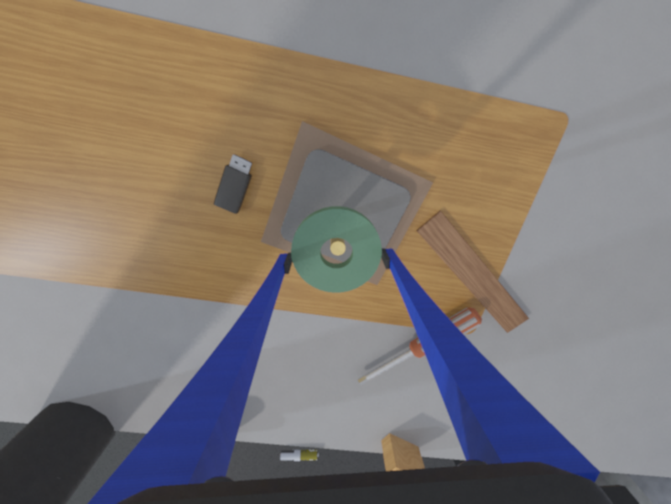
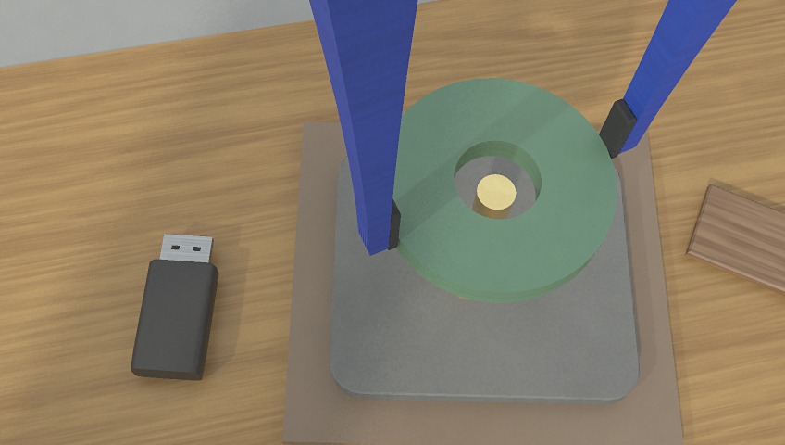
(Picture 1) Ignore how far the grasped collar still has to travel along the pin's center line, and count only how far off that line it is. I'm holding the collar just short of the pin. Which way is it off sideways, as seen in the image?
Left.
